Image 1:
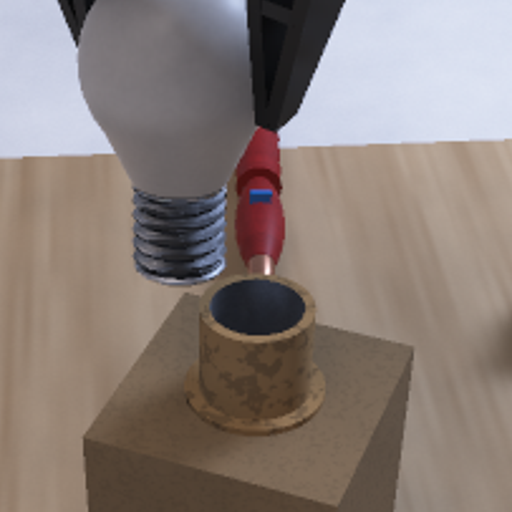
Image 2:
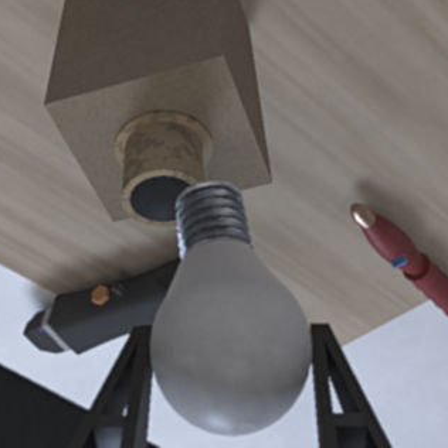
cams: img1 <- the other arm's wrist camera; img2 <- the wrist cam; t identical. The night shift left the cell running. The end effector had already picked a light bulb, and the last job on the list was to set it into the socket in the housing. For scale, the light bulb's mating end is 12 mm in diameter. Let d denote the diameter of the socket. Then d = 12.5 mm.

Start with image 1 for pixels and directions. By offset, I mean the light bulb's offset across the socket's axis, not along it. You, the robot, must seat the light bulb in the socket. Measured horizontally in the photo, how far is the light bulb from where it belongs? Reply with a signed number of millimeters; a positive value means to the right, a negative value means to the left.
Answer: -10.1 mm
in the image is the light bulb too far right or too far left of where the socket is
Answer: too far left
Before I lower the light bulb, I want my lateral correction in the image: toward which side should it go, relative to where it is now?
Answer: The right.
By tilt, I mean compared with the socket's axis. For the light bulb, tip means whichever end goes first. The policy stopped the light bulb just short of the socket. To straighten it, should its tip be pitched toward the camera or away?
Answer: Its tip should be pitched away from the camera.
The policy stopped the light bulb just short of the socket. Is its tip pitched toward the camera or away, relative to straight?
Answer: Its tip is pitched toward the camera.
